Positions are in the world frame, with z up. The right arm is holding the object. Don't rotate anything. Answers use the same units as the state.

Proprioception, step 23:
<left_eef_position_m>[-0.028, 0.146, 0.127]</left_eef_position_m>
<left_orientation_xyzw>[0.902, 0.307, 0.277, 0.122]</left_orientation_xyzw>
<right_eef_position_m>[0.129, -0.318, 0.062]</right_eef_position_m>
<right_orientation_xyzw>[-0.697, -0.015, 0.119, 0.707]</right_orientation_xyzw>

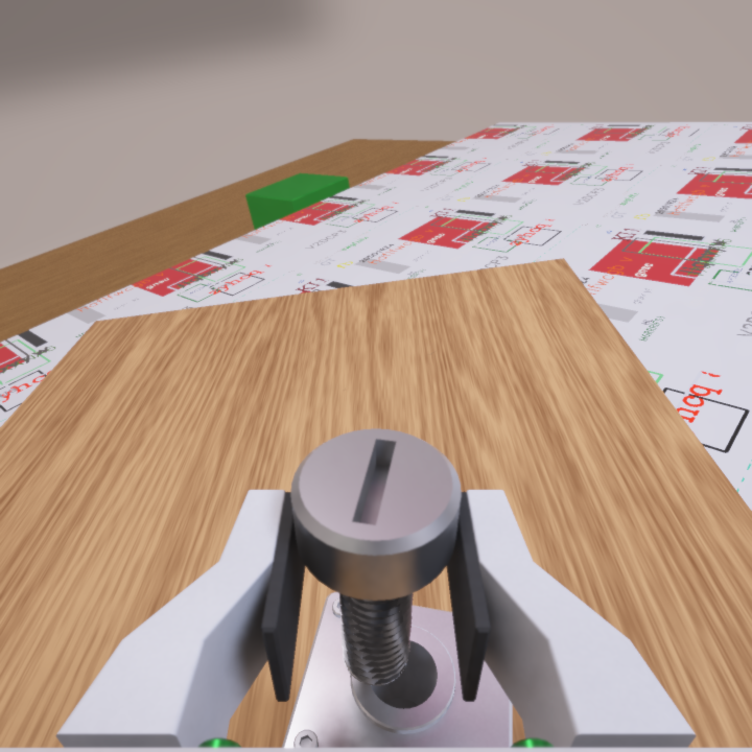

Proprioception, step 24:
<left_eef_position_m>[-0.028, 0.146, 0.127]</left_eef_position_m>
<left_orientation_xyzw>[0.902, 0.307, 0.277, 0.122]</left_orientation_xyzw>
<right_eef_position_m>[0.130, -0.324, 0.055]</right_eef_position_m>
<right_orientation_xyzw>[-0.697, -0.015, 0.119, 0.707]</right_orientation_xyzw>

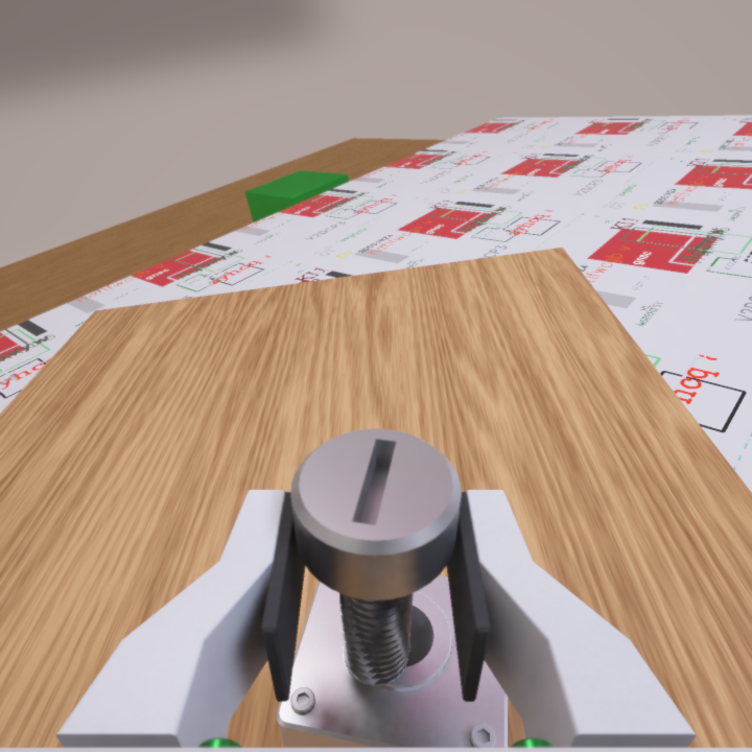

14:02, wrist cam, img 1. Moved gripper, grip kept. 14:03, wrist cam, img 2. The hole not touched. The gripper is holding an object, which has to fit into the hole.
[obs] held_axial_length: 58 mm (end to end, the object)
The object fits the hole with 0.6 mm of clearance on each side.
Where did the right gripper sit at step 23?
[0.129, -0.318, 0.062]
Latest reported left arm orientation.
[0.902, 0.307, 0.277, 0.122]
